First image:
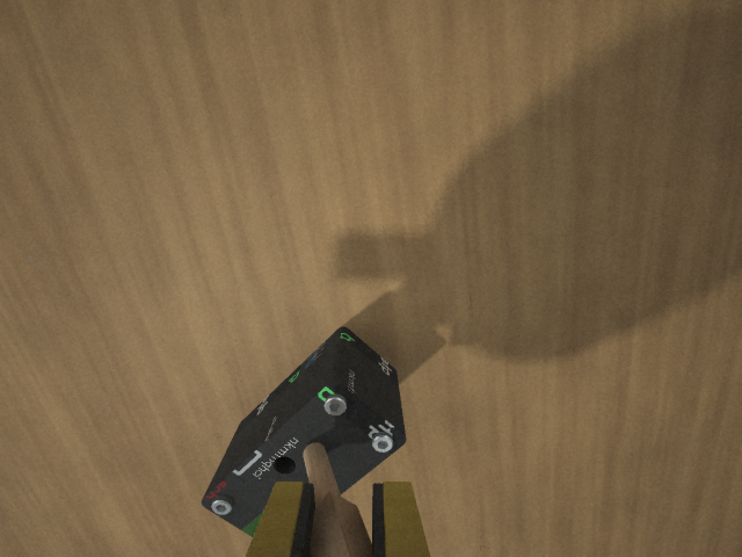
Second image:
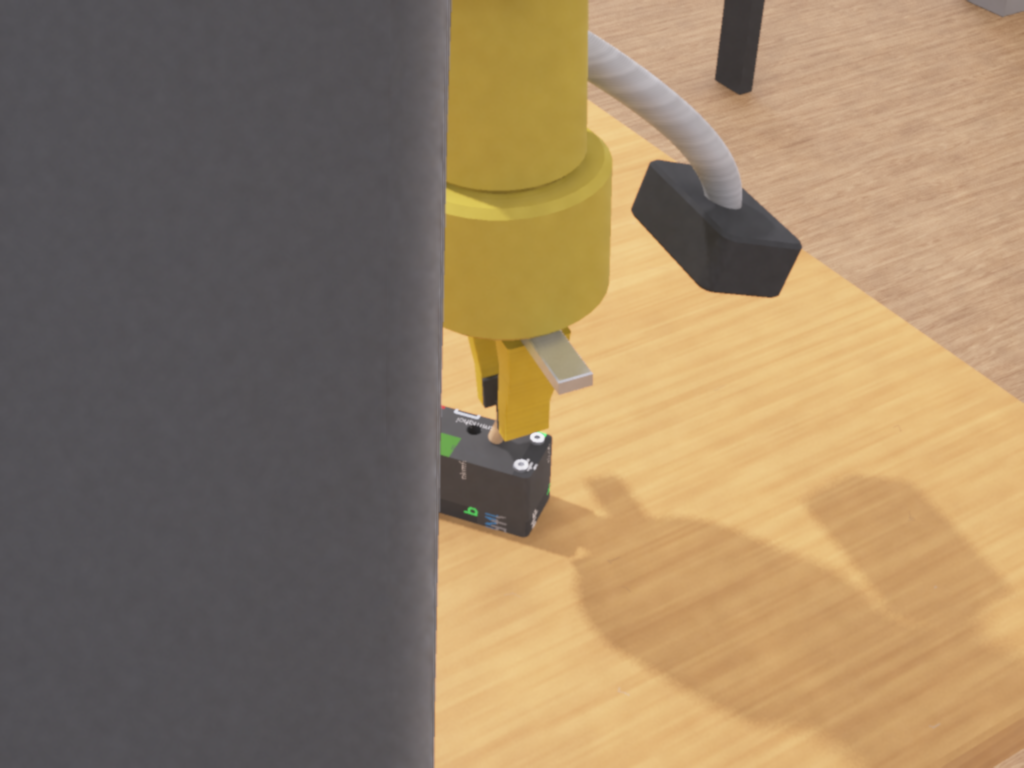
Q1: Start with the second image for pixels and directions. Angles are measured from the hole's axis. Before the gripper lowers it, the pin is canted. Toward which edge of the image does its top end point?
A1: Right
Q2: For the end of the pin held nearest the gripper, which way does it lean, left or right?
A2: right
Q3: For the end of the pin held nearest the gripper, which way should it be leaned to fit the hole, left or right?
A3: left
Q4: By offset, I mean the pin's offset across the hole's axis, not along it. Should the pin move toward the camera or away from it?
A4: away
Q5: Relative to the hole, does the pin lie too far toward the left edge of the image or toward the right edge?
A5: It lies too far toward the right edge.
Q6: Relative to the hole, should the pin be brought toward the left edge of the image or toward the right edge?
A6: It should be brought toward the left edge.
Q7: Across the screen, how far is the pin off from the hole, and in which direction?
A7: 8.8 mm to the right
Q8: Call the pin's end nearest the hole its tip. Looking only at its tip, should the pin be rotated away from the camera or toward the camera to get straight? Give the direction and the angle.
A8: Toward the camera, 14°
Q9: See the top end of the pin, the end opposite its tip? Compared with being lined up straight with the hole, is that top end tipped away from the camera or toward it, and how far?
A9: Toward the camera, 14 degrees.
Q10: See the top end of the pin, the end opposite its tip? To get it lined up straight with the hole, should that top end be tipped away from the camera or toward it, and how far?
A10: Away from the camera, 14 degrees.
